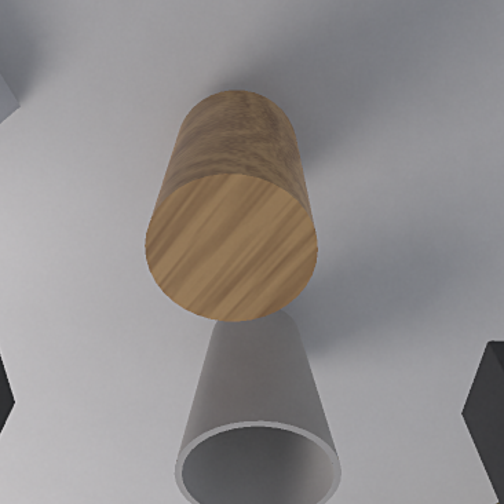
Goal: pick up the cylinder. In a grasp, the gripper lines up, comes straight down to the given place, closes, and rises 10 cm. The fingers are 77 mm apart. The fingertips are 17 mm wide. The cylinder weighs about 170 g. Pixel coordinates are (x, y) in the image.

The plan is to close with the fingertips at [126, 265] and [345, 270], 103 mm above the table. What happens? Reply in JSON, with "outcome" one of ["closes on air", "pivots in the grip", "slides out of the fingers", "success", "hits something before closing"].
{"outcome": "closes on air"}
